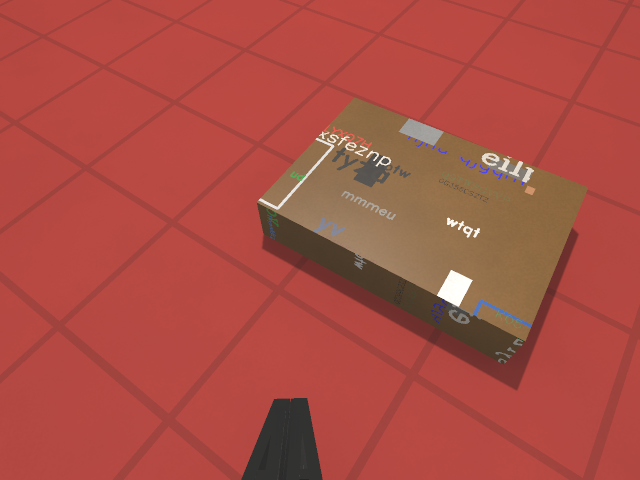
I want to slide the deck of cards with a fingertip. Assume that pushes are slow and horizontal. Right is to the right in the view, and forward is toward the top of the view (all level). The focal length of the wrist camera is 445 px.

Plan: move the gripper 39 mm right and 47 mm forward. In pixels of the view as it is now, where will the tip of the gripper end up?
(412, 265)

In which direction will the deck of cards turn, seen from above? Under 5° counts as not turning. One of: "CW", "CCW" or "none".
CCW

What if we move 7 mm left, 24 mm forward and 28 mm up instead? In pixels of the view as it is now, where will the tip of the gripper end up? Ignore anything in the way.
(259, 285)

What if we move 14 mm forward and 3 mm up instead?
(293, 359)

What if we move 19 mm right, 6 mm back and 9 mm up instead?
(362, 423)
